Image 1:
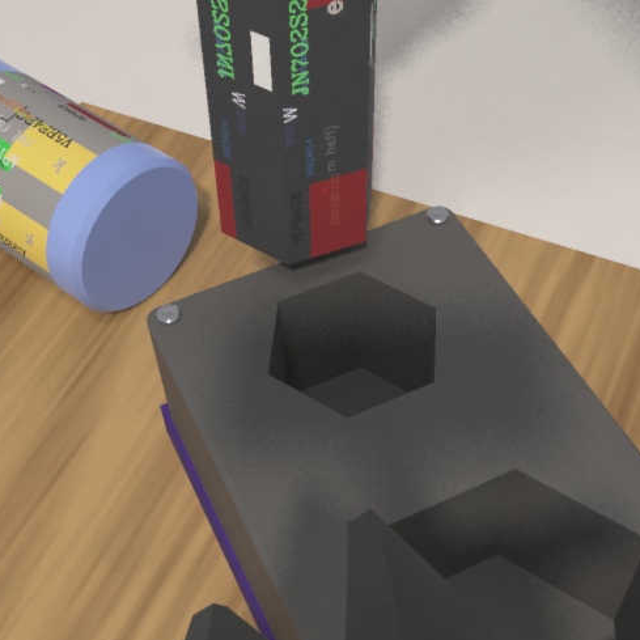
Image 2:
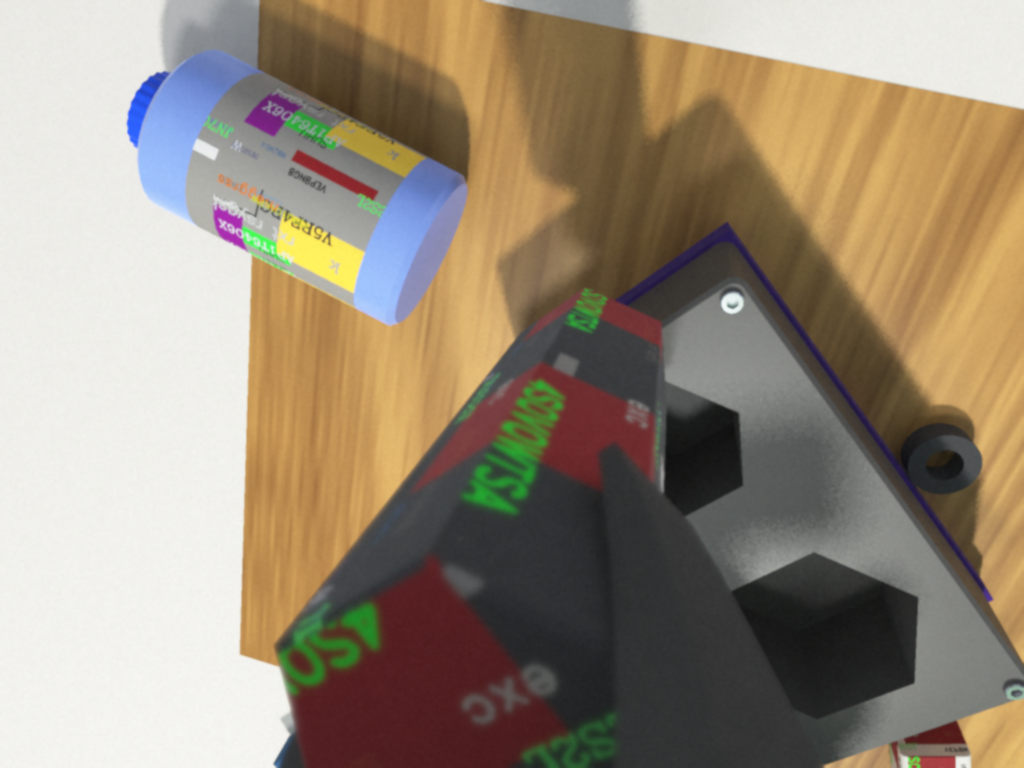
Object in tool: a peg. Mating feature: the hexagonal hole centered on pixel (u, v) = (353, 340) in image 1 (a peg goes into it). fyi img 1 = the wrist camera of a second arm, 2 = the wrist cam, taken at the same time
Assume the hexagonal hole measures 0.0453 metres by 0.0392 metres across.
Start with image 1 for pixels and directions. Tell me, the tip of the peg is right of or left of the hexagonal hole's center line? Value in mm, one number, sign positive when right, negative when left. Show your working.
Tip at [298, 212], hexagonal hole at [353, 340]
Gap along the axis ≈ 10.6 mm
Pushed straight in, it lands at [300, 241]
Its miss has a component of 49.1 px left
Scale that way ≈ 3.98 px/mm
Offset = 49.1 / 3.98 = 12.3 mm
Final answer: -12.3
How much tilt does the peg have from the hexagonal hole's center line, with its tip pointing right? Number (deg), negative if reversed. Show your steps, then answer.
Tip at [298, 212]
50 mm back along its center line: [291, 35]
If it were straight, that would be at [286, 46]
The difference has a component of 4.9 px right
At about 4.6 px/mm, that's 4.9 / 4.6 = 1.1 mm
Its back end leans asin(1.1 / 50) = 1° that way, so its tip points left
Final answer: -1
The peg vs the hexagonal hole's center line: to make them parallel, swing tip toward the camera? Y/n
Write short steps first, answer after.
Tip at [298, 212]
50 mm back along its center line: [291, 35]
If it were straight, that would be at [286, 46]
The difference has a component of 11.5 px away from the camera
At about 2.8 px/mm, that's 11.5 / 2.8 = 4.1 mm
Its back end leans asin(4.1 / 50) = 5° that way, so its tip points toward the camera
Final answer: no
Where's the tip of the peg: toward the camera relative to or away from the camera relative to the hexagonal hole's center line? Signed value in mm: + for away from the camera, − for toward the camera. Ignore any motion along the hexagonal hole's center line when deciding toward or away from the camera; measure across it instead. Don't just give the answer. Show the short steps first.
Image 1: tip at [298, 212], hexagonal hole at [353, 340]
Image 2: tip at [593, 365], hexagonal hole at [668, 453]
Let g be the gap along the axis, d the offset away from image 1's camera, and s the offset to the right in image 1
s ≈ -12.3 mm
In image 1 it looks 32.7 mm out along the axis: 0.62 g + 0.78 d + 0.03 s = 32.7
In image 2 it looks -21.7 mm out along the axis: 0.47 g - 0.86 d - 0.19 s = -21.7
Solving: g = 10.8 mm, d = 33.8 mm
Final answer: 33.8
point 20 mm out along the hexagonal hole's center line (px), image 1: [353, 285]
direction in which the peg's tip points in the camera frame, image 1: [0.00, 0.68, 0.74]
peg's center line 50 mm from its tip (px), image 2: [567, 439]
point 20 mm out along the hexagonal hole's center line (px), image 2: [667, 490]
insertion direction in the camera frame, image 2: [0.20, -0.39, 0.90]
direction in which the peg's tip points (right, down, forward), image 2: [0.21, -0.31, 0.93]
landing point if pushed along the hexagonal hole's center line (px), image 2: [597, 351]
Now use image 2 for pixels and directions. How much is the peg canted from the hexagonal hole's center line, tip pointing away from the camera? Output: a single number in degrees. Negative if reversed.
5
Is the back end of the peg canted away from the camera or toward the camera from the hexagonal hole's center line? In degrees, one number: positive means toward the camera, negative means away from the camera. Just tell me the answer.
5
